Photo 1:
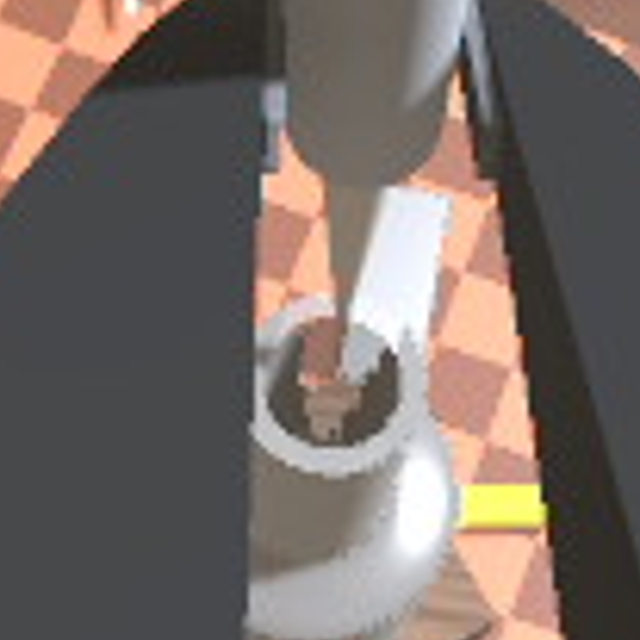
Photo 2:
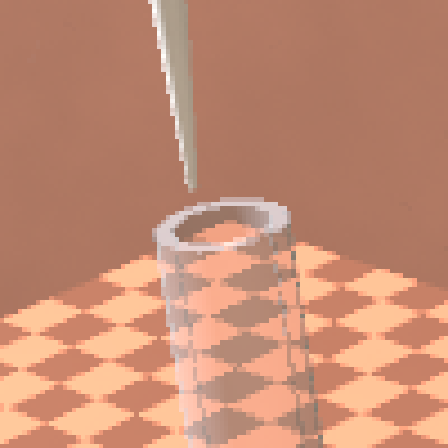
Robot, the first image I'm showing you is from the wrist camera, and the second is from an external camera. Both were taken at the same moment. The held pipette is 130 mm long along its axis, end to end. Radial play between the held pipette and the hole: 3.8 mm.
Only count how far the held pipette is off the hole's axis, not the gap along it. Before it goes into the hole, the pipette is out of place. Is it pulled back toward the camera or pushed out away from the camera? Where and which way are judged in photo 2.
Pulled back
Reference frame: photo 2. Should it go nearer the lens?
No
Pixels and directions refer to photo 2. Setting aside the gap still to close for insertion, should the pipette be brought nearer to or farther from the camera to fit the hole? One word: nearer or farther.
farther
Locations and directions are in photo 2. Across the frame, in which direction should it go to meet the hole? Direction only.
right
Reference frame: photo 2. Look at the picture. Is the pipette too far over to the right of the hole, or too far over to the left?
left
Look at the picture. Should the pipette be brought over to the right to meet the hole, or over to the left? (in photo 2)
right
